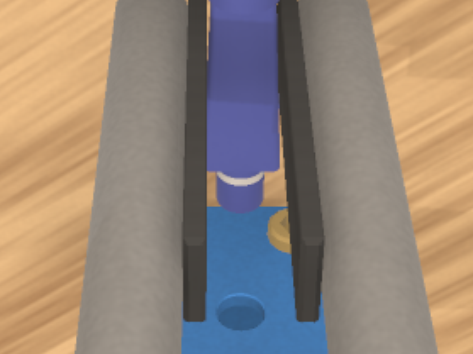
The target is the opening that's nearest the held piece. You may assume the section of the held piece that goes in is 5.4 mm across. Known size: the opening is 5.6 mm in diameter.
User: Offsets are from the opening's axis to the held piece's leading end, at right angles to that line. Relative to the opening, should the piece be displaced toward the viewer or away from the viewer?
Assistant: Toward the viewer
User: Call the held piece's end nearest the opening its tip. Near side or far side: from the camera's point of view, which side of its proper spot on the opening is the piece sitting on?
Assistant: Far side
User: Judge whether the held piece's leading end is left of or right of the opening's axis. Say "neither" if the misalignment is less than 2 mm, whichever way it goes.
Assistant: neither
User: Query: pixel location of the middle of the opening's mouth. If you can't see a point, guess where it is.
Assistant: (240,311)
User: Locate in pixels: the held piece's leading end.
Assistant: (239,198)
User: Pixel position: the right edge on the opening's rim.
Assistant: (264,312)
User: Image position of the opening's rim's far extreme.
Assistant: (241,294)
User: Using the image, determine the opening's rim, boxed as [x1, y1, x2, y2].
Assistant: [217, 294, 264, 329]
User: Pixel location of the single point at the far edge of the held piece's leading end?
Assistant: (240,183)
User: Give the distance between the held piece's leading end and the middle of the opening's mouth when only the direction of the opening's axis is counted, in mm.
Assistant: 14.2 mm
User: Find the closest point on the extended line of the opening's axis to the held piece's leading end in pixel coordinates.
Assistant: (242,222)
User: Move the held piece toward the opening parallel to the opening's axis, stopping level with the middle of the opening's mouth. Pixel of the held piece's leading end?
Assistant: (238,287)
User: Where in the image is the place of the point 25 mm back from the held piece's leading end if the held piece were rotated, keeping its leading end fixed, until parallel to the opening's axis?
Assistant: (243,14)
